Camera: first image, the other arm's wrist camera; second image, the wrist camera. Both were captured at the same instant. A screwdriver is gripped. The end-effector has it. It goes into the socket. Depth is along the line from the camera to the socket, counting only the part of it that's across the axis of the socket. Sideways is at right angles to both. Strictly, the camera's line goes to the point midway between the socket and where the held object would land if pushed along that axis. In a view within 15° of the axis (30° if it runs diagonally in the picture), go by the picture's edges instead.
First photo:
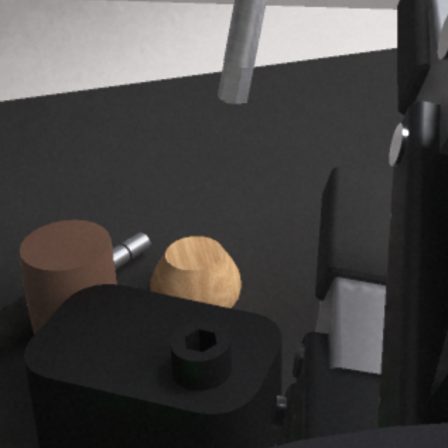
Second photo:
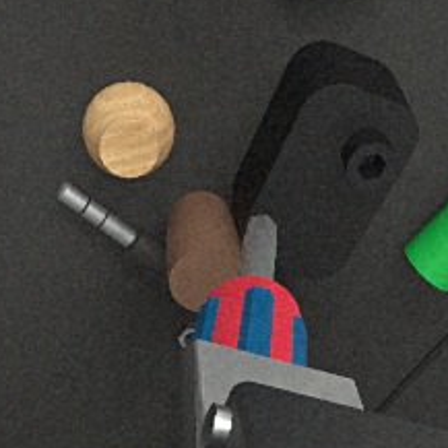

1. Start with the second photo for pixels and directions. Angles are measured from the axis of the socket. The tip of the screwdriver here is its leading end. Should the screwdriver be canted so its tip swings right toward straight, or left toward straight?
Left
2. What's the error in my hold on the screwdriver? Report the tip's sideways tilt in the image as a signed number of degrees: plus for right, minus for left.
4°
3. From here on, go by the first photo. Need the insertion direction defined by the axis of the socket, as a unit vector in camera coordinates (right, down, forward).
[-0.07, 0.88, 0.48]
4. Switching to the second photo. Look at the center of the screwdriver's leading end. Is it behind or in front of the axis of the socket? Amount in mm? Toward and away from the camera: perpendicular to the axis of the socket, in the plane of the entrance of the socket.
20.9 mm in front
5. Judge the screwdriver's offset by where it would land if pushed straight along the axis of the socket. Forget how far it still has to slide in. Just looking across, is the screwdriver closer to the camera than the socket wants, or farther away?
closer
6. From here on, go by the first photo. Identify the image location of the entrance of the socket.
(200, 340)
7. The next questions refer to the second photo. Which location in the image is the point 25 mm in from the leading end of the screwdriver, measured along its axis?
(256, 267)
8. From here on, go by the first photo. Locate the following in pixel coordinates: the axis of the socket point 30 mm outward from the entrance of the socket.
(196, 237)
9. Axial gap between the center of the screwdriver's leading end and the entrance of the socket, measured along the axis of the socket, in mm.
45.4 mm
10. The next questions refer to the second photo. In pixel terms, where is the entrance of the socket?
(371, 166)
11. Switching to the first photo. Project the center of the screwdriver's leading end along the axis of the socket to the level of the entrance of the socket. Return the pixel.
(235, 248)
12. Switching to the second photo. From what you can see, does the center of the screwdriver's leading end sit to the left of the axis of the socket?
Yes
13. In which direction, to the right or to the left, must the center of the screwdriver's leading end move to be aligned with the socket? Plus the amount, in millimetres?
31.1 mm right
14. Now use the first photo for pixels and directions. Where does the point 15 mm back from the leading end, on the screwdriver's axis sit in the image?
(242, 43)
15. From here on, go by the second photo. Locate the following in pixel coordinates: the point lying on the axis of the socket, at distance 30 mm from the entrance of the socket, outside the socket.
(393, 221)
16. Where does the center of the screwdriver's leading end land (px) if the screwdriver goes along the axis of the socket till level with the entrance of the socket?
(243, 142)
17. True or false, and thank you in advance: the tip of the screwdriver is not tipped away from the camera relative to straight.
False
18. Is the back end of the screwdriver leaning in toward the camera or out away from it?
toward
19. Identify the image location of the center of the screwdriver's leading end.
(261, 228)
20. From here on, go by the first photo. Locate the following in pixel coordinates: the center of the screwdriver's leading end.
(231, 100)
